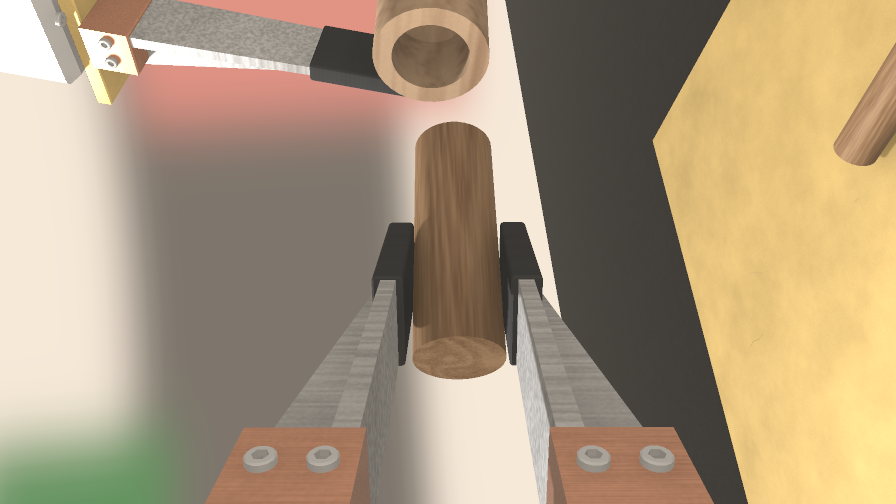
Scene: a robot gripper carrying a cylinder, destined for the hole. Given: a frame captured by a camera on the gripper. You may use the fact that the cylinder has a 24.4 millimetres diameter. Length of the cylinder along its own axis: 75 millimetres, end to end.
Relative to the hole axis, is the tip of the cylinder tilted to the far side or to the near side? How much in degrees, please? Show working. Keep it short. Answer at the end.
If it were straight, the cylinder would be seen about 47° from end-on
It's seen about 46° from end-on
Its back end leans 47 - 46 = 1° to the near side, so its tip points to the far side
So: Far side, 1 degree
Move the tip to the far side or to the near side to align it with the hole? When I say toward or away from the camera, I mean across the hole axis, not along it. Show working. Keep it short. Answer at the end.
Tip at (453, 149), hole at (430, 58)
Gap along the axis ≈ 18.8 mm
Pushed straight in, it lands at (453, 108)
Its miss has a component of 50.0 px to the far side
Scale that way ≈ 2.37 px/mm
Offset = 50.0 / 2.37 = 21.1 mm
So: Near side
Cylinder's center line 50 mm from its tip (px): (457, 279)
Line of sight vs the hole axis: 40 degrees
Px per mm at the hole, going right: 3.2
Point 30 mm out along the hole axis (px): (429, 127)
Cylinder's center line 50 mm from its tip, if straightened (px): (453, 280)
